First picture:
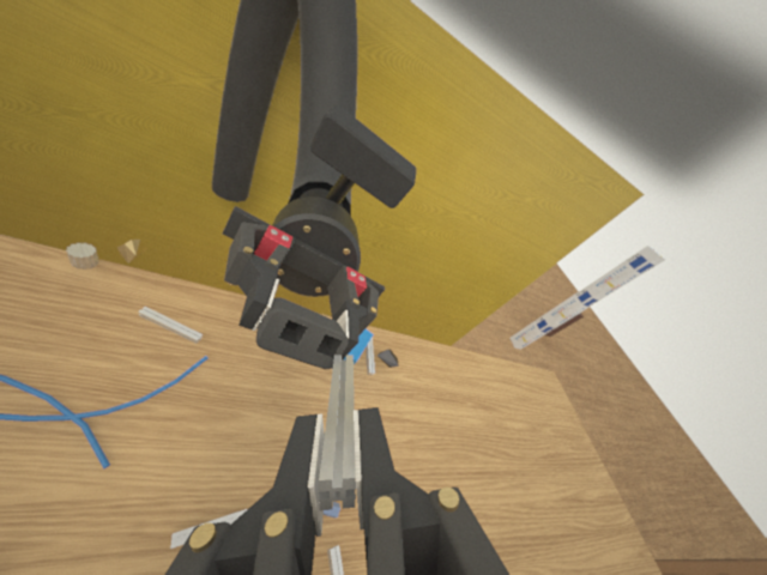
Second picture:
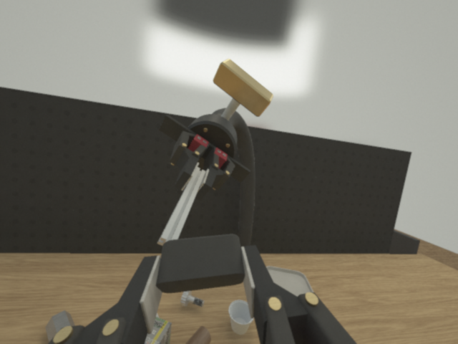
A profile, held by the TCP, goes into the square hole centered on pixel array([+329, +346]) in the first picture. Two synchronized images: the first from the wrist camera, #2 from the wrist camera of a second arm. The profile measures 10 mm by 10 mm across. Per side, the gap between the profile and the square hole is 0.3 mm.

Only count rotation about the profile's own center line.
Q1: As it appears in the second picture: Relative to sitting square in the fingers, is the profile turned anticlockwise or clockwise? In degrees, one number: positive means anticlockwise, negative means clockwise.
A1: 5
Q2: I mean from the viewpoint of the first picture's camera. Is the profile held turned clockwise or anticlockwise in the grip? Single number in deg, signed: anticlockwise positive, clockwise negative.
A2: -5
